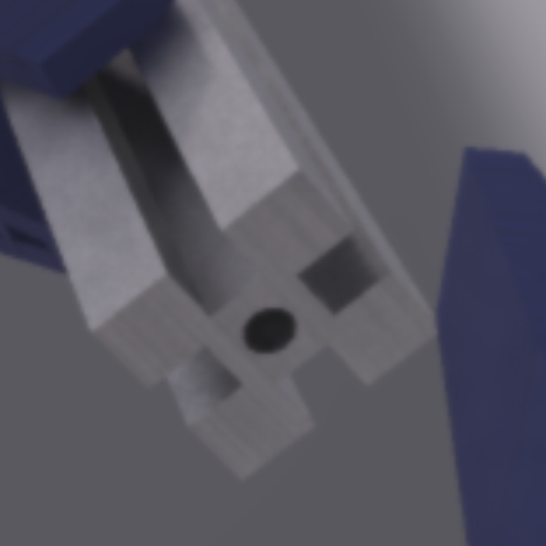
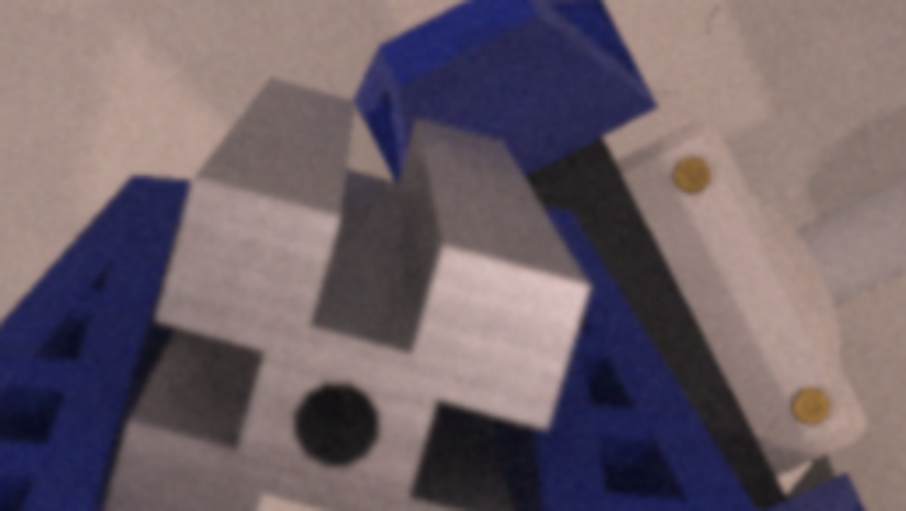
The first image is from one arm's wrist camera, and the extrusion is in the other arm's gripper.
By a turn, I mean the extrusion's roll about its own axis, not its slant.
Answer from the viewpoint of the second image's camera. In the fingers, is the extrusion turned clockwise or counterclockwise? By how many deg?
Clockwise, 11°

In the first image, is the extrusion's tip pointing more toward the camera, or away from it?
Toward
